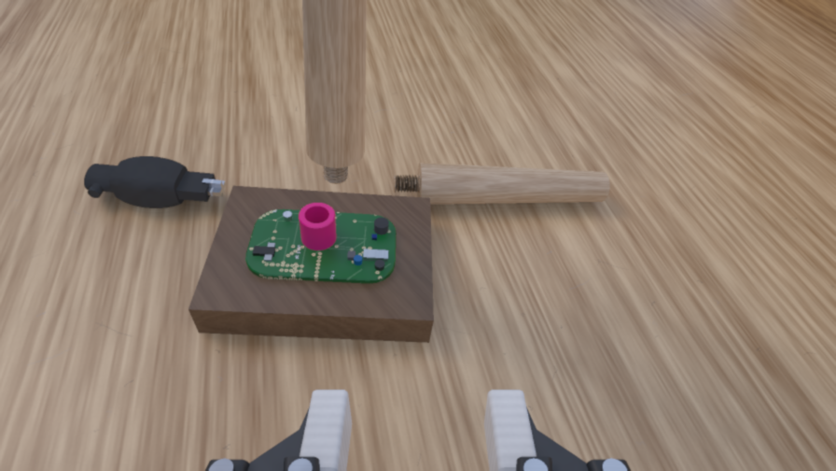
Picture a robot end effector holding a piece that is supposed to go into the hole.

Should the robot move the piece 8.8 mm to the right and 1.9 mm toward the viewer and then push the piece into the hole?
Not yet. That move goes the wrong way. Move the piece 8.8 mm to the left and 1.9 mm toward the viewer. Then guide it straight in.
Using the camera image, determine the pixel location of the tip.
(335, 176)
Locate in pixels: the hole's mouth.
(316, 214)
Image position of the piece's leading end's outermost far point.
(335, 169)
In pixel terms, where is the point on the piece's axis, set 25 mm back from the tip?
(335, 125)
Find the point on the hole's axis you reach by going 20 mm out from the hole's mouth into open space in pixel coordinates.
(313, 179)
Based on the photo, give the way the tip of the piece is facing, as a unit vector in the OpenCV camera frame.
[-0.11, 0.68, 0.72]
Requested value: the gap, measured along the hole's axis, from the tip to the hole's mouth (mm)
19.5
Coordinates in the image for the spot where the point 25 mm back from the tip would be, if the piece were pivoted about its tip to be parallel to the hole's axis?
(333, 125)
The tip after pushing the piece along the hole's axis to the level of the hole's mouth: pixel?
(337, 210)
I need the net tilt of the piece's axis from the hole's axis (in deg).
2
